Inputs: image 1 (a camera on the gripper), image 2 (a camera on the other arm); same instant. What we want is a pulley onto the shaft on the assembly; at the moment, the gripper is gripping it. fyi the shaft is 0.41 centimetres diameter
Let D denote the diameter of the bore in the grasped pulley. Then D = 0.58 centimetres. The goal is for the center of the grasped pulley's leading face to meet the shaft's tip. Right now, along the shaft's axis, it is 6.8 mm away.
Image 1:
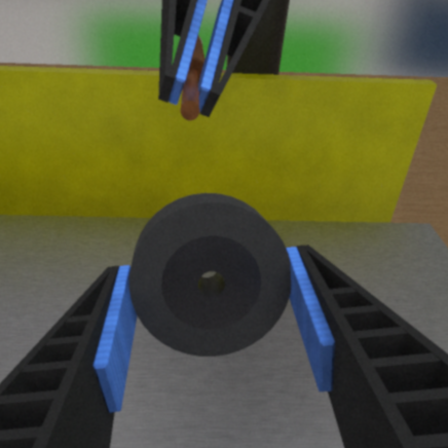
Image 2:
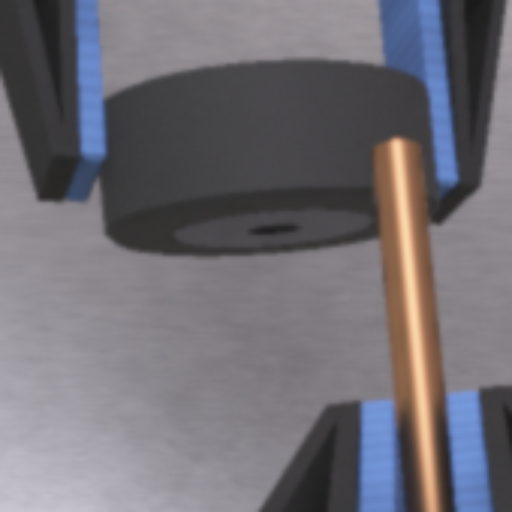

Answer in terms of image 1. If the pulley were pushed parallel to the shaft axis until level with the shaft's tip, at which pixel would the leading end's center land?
(206, 252)
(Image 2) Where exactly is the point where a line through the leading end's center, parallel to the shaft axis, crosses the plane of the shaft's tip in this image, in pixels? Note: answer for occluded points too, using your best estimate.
(279, 291)
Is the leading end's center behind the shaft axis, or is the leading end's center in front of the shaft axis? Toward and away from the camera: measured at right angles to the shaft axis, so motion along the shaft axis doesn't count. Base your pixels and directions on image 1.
Behind
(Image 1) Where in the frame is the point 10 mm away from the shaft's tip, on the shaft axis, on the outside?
(189, 121)
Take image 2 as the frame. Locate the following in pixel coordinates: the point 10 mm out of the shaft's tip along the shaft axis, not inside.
(385, 38)
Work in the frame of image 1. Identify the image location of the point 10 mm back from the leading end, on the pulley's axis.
(210, 280)
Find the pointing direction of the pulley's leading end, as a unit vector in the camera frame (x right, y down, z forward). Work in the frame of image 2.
[0.09, 1.00, 0.02]
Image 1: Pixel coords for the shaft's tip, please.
(190, 110)
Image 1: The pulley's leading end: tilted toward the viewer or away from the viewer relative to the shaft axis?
Away
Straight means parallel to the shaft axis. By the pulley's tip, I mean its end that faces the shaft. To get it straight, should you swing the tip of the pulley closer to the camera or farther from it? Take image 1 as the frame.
closer
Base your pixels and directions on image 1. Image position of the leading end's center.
(206, 266)
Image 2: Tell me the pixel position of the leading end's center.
(274, 229)
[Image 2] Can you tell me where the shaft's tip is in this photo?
(396, 151)
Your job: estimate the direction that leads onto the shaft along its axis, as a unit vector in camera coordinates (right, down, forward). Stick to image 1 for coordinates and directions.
[-0.02, -0.53, 0.85]
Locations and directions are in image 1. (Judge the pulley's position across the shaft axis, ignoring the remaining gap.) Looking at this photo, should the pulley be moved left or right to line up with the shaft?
It should be moved left.
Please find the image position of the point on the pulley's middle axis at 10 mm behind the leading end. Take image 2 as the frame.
(265, 134)
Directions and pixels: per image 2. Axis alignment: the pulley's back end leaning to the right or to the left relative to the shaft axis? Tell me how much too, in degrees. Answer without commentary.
0°
